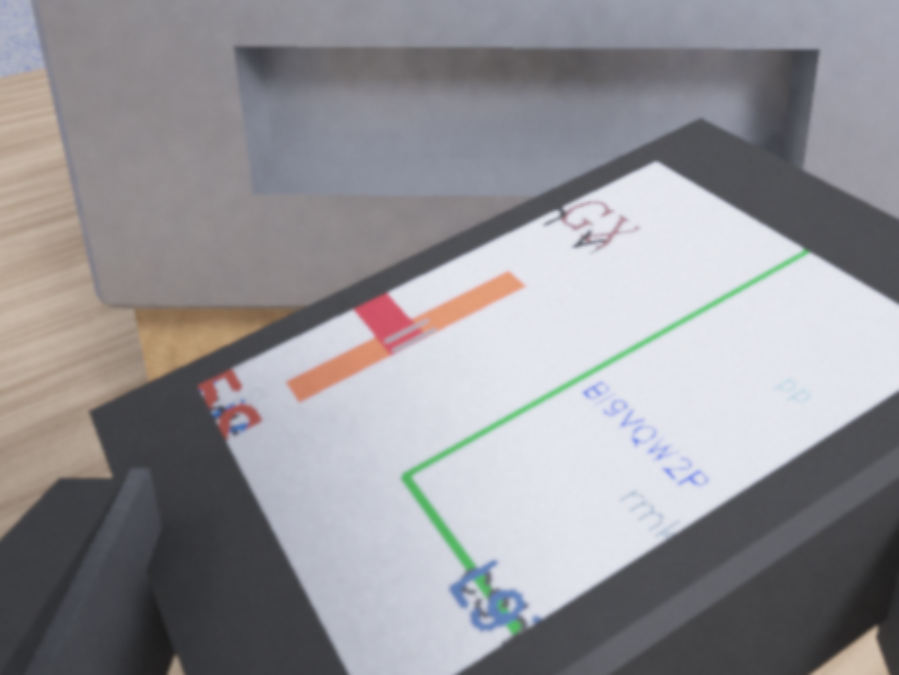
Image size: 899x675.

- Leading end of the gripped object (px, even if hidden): (443, 312)
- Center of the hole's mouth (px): (526, 124)
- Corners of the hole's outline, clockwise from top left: (233, 46), (820, 48), (799, 197), (253, 194)
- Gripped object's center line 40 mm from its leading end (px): (688, 566)
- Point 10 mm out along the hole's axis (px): (525, 156)
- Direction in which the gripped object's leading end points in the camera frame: [-0.51, -0.42, 0.75]
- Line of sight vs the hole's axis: 21°
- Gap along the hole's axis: 26.9 mm
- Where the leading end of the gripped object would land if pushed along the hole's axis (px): (459, 200)

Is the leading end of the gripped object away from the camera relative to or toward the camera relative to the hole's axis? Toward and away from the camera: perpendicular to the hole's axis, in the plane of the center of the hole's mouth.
Away

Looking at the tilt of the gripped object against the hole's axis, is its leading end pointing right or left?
Left

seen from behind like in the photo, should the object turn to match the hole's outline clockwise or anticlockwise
clockwise

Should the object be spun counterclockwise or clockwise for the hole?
Clockwise

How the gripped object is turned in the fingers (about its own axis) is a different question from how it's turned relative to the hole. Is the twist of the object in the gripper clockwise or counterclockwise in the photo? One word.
counterclockwise

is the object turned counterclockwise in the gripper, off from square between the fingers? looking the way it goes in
yes
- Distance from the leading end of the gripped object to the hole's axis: 13.1 mm
